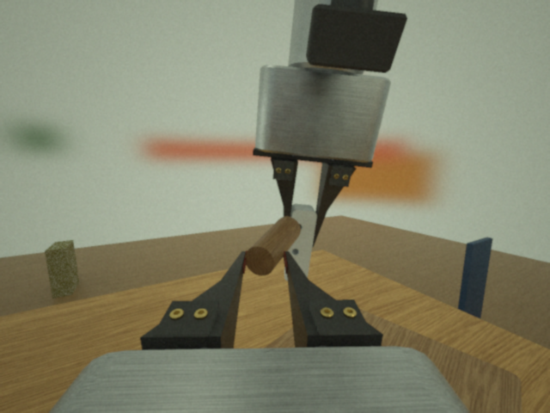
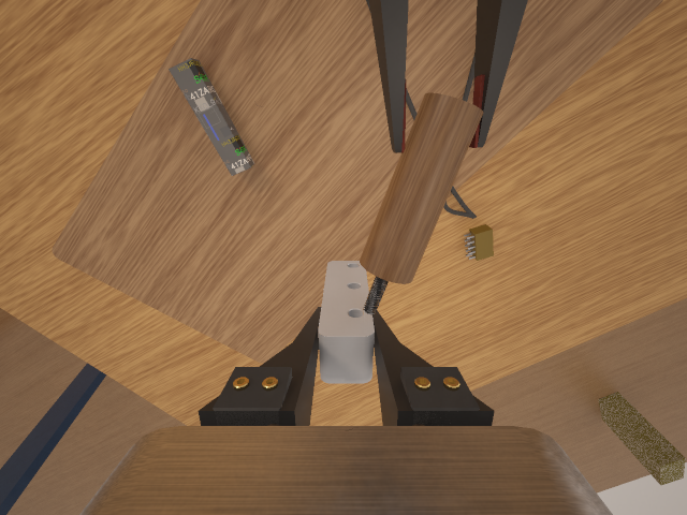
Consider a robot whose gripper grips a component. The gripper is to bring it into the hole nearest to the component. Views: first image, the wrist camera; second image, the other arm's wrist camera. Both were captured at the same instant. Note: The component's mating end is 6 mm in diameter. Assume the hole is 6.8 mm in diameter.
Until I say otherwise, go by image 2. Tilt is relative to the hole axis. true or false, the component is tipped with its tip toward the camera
true
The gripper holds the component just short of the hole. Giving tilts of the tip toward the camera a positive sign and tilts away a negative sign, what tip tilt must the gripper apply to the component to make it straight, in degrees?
-3°
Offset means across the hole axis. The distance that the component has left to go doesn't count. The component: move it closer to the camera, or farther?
Farther
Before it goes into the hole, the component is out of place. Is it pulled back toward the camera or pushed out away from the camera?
Pulled back
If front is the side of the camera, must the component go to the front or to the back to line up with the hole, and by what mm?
To the back, 6 mm.
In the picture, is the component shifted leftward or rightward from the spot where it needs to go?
It's shifted rightward.
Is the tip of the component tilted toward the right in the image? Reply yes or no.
no
